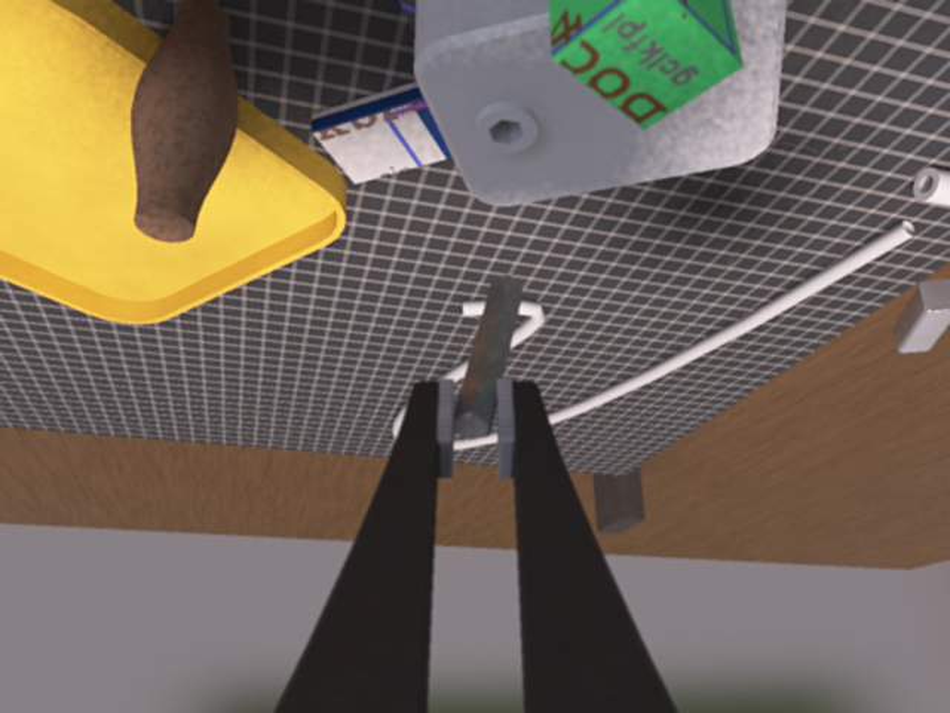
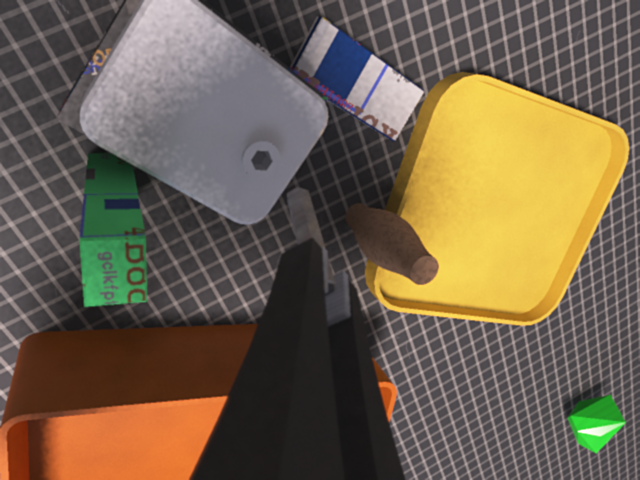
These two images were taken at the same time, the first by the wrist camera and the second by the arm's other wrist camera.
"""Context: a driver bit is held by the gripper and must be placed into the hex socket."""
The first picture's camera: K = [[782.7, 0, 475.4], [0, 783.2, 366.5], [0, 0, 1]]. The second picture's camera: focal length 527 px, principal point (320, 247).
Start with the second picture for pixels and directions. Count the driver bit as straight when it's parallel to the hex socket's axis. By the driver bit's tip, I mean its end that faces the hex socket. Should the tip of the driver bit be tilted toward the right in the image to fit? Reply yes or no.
no
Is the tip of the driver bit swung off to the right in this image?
Yes.
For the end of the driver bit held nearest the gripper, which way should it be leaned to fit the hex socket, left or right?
right
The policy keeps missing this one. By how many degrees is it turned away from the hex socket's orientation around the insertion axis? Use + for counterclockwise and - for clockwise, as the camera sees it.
-16°
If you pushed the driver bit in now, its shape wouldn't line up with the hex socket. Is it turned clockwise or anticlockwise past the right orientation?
It's turned clockwise past it.
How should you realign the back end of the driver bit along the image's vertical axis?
Tilt it up
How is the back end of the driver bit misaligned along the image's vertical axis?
Tilted down
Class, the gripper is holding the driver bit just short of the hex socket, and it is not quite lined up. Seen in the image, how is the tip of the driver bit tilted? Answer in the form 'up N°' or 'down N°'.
up 21°
